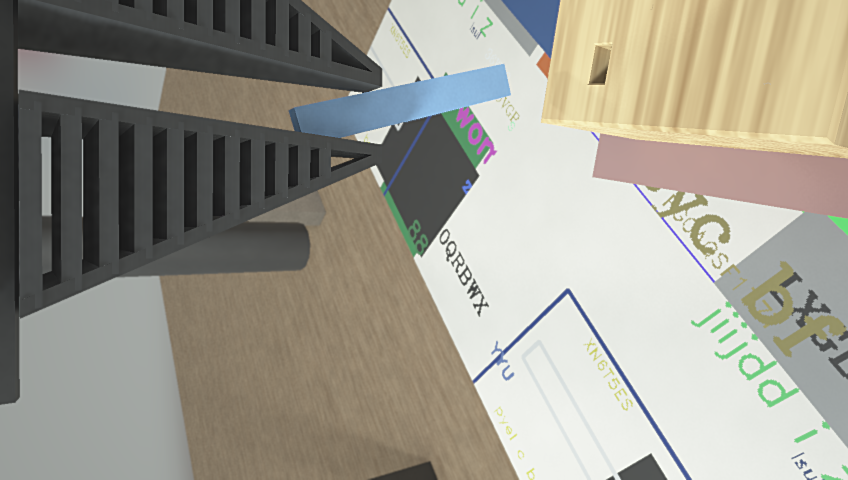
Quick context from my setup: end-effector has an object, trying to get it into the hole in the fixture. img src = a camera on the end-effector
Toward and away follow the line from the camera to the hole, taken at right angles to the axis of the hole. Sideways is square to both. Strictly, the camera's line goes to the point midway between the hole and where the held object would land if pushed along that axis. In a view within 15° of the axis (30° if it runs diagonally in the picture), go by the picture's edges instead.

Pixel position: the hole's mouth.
(599, 63)

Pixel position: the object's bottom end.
(503, 80)

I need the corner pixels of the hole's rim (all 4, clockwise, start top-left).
(594, 44), (611, 43), (603, 83), (587, 83)

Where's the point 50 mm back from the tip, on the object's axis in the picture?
(316, 123)

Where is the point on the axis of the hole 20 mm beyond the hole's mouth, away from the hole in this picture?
(539, 46)

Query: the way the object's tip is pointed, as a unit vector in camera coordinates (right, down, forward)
[0.81, -0.31, 0.49]

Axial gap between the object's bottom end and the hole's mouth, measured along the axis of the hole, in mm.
12 mm

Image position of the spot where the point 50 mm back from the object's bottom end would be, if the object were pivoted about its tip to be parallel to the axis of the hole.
(312, 37)

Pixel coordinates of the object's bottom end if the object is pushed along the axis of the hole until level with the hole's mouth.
(536, 88)

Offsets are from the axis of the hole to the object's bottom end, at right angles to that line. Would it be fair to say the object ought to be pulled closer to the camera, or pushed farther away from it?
pulled

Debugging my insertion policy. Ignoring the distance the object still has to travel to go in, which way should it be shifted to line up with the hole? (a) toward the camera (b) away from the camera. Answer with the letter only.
a

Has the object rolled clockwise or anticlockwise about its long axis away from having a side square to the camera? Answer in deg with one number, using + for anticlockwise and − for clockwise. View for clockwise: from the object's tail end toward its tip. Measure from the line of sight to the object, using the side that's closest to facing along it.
3

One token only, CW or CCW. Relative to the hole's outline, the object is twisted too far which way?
CCW

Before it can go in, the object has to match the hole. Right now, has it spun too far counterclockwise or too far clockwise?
counterclockwise

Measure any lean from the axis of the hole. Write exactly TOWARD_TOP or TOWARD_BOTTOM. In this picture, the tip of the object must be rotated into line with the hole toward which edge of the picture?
TOWARD_BOTTOM

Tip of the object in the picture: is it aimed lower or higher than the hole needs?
higher
